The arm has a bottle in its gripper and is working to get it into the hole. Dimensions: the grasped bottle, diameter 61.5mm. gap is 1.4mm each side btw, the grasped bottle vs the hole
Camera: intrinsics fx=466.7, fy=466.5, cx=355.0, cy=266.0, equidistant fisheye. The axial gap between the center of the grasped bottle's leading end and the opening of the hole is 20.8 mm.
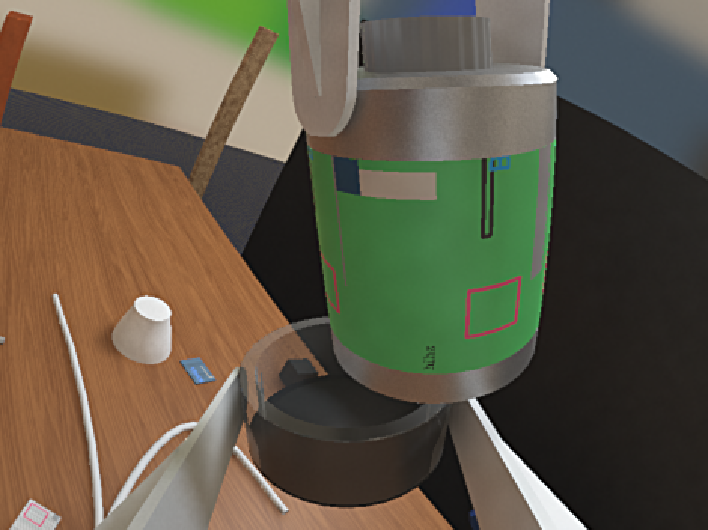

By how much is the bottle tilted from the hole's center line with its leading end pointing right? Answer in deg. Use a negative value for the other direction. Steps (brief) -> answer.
Leading end at (434, 337)
50 mm back along its center line: (432, 178)
If it were straight, that would be at (450, 174)
The difference has a component of 18.8 px left
At about 3.79 px/mm, that's 18.8 / 3.79 = 5.0 mm
Its back end leans asin(5.0 / 50) = 6° that way, so its leading end points right
=> +6

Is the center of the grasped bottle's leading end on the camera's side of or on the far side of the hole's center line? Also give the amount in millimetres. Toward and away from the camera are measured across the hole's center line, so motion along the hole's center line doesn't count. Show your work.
Leading end at (434, 337), hole at (346, 366)
Gap along the axis ≈ 20.8 mm
Pushed straight in, it lands at (427, 391)
Its miss has a component of 20.0 px towards the camera
Scale that way ≈ 1.72 px/mm
Offset = 20.0 / 1.72 = 11.6 mm
=> camera's side, 11.6 mm

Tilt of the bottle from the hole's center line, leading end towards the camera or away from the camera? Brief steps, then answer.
If it were straight, the bottle would be seen about 60° from end-on
It's seen about 54° from end-on
Its back end leans 60 - 54 = 6° towards the camera, so its leading end points away from the camera
=> away

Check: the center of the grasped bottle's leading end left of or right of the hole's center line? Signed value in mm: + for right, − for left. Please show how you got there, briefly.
Leading end at (434, 337), hole at (346, 366)
Gap along the axis ≈ 20.8 mm
Pushed straight in, it lands at (427, 391)
Its miss has a component of 82.5 px right
Scale that way ≈ 2.96 px/mm
Offset = 82.5 / 2.96 = 27.9 mm
=> +27.9
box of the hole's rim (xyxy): [254, 322, 438, 427]
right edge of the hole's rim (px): (438, 372)
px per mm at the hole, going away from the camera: 1.6
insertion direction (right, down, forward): [-0.02, 0.93, 0.38]
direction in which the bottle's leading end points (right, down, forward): [0.09, 0.89, 0.46]
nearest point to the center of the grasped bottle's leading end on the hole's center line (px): (347, 314)
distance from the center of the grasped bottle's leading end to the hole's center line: 30.2 mm
